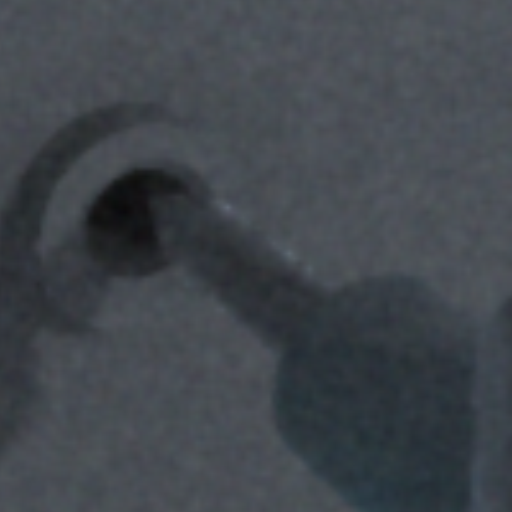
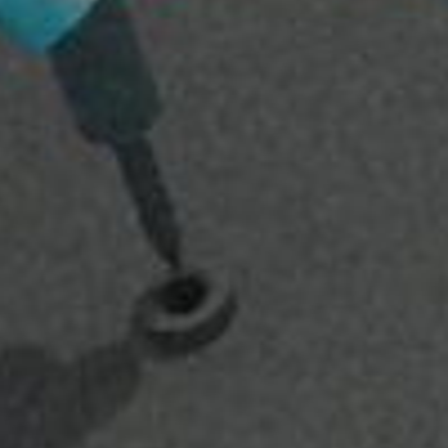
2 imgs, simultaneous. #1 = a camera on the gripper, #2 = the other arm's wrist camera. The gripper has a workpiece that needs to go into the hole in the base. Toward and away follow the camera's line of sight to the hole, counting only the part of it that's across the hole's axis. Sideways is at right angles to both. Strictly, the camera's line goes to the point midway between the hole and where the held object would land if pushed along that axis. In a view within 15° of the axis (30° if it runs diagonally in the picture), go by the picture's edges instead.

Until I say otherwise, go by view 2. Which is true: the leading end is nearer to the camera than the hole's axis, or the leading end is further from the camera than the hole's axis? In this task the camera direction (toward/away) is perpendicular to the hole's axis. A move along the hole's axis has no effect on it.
further
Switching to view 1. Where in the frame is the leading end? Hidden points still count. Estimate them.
(152, 198)
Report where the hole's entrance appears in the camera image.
(146, 228)
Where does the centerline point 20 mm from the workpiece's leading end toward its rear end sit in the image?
(293, 312)
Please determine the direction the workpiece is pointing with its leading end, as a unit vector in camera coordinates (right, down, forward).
[-0.59, -0.27, 0.76]
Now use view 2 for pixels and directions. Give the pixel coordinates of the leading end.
(177, 270)
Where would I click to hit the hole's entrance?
(180, 290)
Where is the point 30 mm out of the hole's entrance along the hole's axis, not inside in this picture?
(120, 133)
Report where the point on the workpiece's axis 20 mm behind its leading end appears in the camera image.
(139, 167)
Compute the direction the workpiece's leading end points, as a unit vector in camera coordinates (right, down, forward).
[0.29, 0.75, 0.60]
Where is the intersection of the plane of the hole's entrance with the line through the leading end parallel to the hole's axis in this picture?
(180, 277)
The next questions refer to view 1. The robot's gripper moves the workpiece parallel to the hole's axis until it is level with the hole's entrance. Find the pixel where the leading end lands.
(143, 191)
